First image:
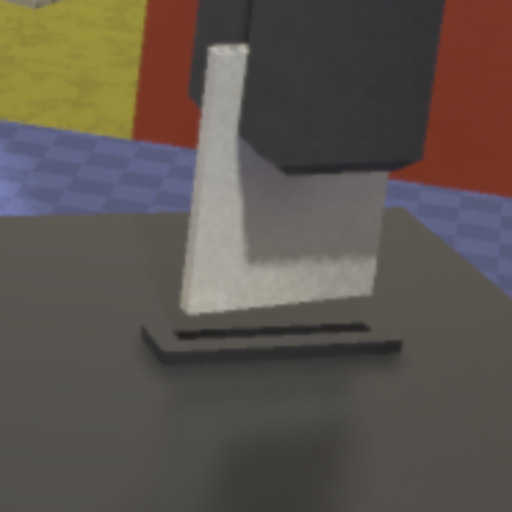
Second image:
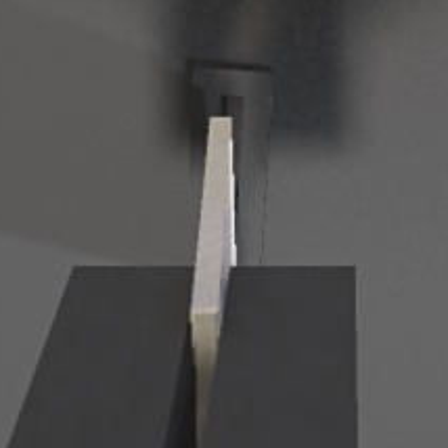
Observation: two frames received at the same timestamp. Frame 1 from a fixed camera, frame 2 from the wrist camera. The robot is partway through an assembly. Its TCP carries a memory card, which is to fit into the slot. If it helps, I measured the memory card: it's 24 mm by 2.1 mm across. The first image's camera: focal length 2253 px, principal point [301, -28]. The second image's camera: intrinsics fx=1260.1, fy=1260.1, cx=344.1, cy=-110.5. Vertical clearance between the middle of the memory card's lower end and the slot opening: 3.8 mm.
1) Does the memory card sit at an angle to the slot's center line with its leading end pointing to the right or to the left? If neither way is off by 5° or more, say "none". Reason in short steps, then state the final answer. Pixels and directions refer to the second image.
Leading end at [224, 217]
20 mm back along its center line: [216, 340]
If it were straight, that would be at [203, 334]
The difference has a component of 13.0 px to the right
At about 11.07 px/mm, that's 13.0 / 11.07 = 1.2 mm
Its tail end leans asin(1.2 / 20) = 3° that way, so its leading end points to the left
So: none
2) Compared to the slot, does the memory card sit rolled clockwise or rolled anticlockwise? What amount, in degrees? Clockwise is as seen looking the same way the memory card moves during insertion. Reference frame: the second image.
4° anticlockwise
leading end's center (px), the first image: [277, 301]
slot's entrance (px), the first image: [273, 331]
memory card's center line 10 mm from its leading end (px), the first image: [287, 223]
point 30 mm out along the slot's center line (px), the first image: [305, 87]
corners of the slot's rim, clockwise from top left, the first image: [172, 331], [363, 322], [372, 331], [179, 340]
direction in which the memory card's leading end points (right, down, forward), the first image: [-0.12, 0.95, 0.29]
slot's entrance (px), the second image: [226, 198]
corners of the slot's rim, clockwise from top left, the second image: [219, 94], [244, 96], [232, 297], [208, 295]
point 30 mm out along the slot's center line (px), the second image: [194, 377]
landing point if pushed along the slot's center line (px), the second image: [227, 199]
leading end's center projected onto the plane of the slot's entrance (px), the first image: [273, 331]
